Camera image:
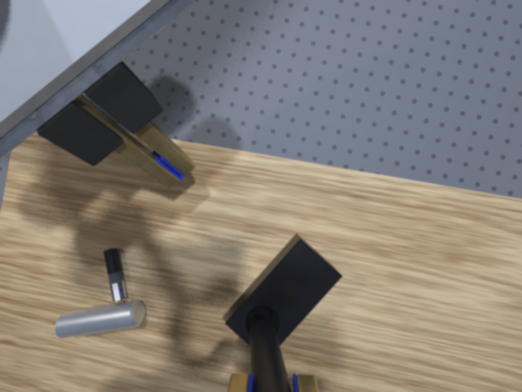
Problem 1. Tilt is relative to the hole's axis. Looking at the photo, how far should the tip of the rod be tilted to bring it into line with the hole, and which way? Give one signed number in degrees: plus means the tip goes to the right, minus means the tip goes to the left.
7°

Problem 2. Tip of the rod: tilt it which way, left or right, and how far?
7° to the right

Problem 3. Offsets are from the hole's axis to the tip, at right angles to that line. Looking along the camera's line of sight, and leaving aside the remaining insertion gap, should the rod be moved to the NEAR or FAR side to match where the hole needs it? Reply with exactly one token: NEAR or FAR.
NEAR

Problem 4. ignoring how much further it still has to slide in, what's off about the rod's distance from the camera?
it's too far
